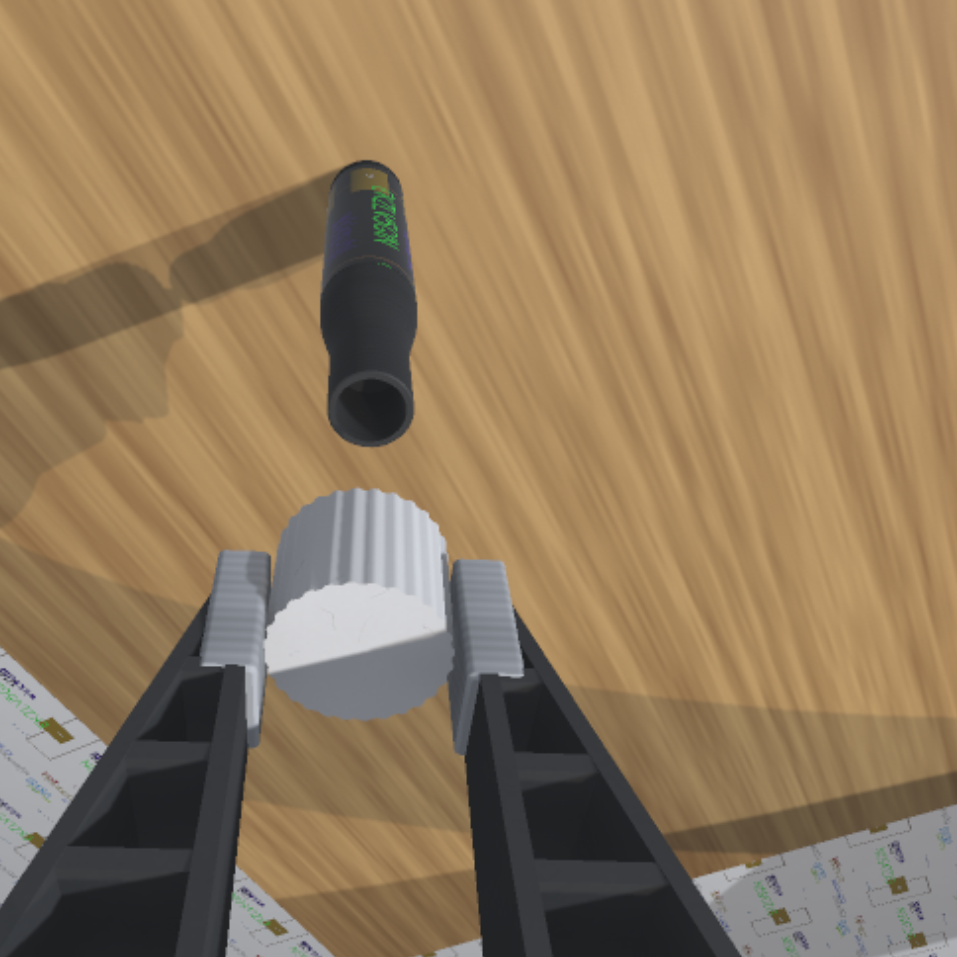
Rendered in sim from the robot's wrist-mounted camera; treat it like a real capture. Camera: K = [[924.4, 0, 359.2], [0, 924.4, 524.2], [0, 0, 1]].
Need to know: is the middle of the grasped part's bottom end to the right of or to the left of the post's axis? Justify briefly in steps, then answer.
Leading end at [362, 557], post at [370, 411]
Gap along the axis ≈ 39.5 mm
Pushed straight on, it lands at [361, 403]
Its miss has a component of 9.2 px to the left
Scale that way ≈ 6.2 px/mm
Offset = 9.2 / 6.2 = 1.5 mm
So: left

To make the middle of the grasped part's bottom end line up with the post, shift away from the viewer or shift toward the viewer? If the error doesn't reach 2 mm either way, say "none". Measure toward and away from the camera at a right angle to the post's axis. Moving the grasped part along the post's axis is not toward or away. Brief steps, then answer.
Leading end at [362, 557], post at [370, 411]
Gap along the axis ≈ 39.5 mm
Pushed straight on, it lands at [361, 403]
Its miss has a component of 7.3 px toward the viewer
Scale that way ≈ 5.44 px/mm
Offset = 7.3 / 5.44 = 1.3 mm
So: none

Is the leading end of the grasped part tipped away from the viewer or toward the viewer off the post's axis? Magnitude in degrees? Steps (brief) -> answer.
If it were straight, the grasped part would be seen about 39° from end-on
It's seen about 39° from end-on
Its rear end leans 39 - 39 = 0°
So: 0°
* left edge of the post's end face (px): [326, 411]
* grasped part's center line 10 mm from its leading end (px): [360, 610]
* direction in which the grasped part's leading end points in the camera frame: [0.03, -0.60, 0.80]
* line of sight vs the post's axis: 30°
